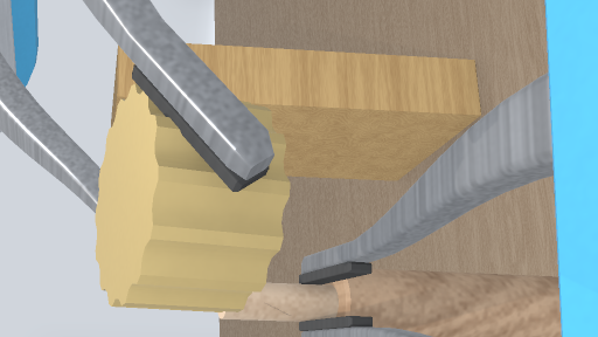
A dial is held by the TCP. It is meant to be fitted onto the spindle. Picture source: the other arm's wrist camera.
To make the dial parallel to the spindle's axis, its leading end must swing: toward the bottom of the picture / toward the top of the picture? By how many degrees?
Up, 2°
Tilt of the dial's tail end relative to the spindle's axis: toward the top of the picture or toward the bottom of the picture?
Up
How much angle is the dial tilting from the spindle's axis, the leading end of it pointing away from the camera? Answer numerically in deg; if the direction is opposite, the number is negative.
+10
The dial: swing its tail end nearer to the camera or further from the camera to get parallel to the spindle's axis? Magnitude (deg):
Further, 10°
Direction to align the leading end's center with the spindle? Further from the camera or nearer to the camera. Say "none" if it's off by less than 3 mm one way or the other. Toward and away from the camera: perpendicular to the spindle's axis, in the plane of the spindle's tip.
Further
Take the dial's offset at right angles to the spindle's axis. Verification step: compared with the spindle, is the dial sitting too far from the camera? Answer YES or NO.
NO
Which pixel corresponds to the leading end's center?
(233,210)
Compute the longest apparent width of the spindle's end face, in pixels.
38 px
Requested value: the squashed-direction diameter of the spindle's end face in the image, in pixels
10 px
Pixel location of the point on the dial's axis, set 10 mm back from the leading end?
(156,202)
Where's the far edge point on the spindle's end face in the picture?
(216,298)
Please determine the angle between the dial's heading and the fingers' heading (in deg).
58°
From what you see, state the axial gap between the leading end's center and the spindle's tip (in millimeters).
9 mm
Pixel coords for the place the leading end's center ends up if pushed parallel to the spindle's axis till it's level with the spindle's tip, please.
(300,213)
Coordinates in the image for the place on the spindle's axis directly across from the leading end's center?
(175,298)
